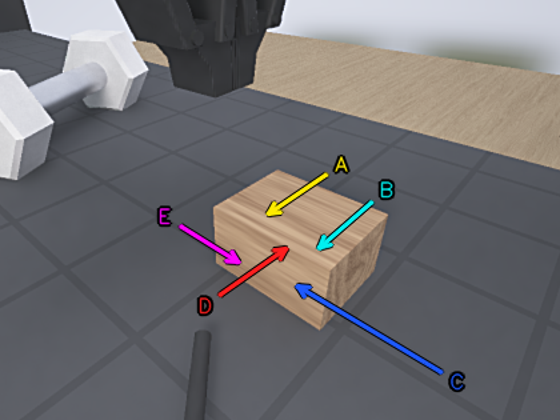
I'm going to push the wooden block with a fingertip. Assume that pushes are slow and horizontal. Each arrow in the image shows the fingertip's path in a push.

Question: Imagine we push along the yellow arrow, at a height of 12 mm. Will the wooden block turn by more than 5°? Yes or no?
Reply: Yes
